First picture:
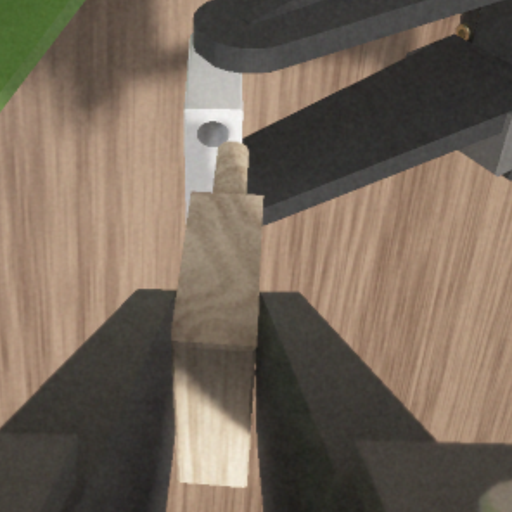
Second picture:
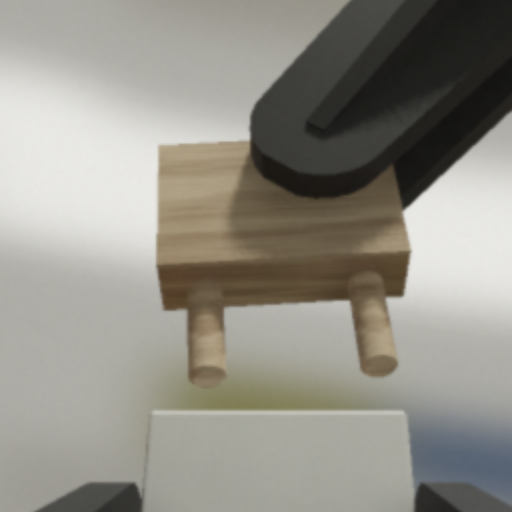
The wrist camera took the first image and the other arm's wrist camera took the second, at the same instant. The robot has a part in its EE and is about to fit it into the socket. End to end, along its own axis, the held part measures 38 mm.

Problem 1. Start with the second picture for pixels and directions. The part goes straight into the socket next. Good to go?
Not yet. Swing the part's tail end 4.2° to the right and 3.5° nearer to the camera, pivoting on its leading end. Move the part 2.0 mm to the left and 3.1 mm further from the camera. Then push it straight in.

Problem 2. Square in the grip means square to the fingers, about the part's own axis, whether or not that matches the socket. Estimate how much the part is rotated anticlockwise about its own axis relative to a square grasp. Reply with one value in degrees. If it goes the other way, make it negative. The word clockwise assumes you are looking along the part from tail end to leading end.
0.1

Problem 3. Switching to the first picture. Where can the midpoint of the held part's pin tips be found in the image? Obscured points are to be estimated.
[231, 199]

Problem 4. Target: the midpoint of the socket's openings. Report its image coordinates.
[212, 185]

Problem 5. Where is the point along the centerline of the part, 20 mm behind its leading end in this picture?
[222, 302]

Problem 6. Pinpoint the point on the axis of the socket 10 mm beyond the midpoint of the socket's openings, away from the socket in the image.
[211, 227]

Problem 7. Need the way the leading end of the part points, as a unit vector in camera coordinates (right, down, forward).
[0.08, -0.66, 0.75]

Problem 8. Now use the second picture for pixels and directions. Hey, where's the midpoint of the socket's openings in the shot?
[277, 427]

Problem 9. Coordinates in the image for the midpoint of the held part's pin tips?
[294, 375]

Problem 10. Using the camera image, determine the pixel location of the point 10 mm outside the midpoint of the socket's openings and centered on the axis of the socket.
[277, 357]

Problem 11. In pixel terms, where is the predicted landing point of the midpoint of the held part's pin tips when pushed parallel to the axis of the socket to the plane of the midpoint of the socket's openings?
[294, 415]

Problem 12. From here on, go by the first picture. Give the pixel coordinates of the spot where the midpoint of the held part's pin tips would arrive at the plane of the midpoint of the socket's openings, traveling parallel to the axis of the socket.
[231, 176]

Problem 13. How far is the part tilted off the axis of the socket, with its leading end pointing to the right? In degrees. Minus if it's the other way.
3.5
